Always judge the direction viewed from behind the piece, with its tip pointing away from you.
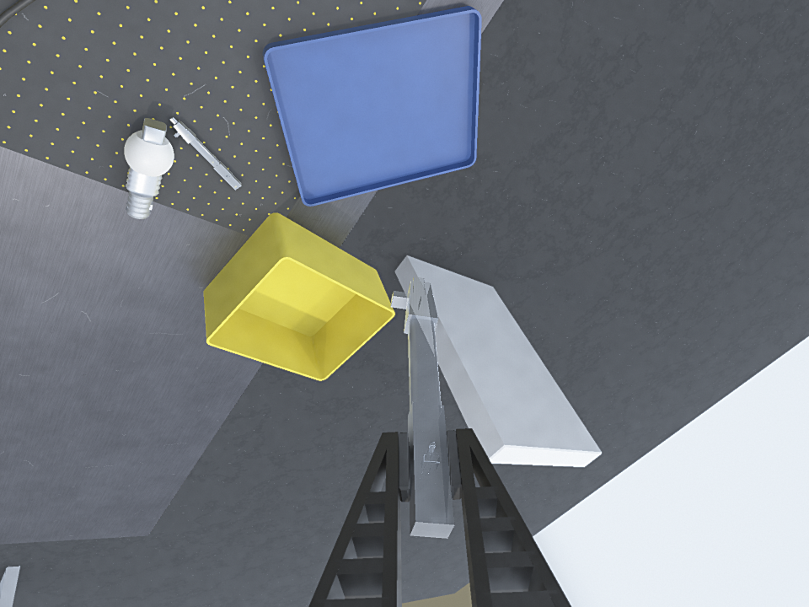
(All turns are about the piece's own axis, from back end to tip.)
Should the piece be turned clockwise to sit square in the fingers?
No
